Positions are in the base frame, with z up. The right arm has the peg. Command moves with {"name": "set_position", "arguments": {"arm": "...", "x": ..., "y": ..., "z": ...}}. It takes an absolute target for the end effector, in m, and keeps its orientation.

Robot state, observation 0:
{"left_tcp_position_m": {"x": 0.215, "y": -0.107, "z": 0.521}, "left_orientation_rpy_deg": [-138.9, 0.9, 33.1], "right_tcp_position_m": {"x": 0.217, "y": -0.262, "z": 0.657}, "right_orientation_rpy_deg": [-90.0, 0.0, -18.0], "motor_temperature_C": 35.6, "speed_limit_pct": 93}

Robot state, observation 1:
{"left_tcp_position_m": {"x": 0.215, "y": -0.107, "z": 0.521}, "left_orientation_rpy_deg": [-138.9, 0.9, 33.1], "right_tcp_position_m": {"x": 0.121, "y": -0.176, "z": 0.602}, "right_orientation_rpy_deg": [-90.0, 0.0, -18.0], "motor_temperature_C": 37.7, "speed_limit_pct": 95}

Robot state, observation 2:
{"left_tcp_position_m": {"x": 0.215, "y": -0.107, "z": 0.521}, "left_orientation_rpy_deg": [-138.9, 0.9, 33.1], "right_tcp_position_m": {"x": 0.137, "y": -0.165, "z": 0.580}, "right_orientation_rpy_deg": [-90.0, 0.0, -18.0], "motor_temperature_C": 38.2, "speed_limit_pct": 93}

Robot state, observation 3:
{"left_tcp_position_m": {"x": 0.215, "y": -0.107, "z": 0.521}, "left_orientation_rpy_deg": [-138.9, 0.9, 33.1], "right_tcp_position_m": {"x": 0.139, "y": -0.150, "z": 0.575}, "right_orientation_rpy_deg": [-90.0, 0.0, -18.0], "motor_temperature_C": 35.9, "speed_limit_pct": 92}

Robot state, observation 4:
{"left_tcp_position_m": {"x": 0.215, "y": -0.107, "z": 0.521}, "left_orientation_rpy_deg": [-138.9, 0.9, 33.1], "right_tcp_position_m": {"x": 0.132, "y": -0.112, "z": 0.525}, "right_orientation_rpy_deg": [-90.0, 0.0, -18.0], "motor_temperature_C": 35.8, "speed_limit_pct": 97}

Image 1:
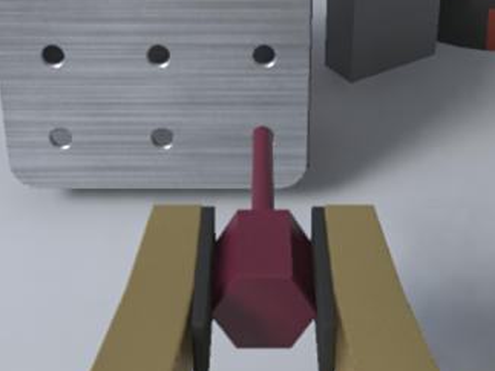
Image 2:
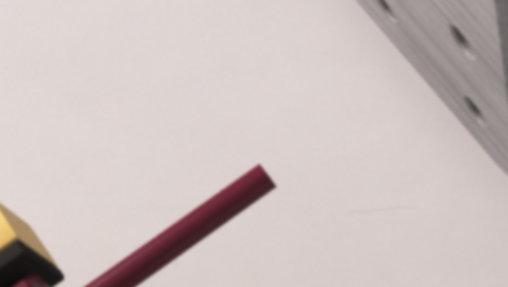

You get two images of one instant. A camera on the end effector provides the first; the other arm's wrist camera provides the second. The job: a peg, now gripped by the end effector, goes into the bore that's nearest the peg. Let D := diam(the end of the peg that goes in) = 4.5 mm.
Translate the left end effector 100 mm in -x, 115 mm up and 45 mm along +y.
{"name": "set_position", "arguments": {"arm": "left", "x": 0.115, "y": -0.062, "z": 0.636}}
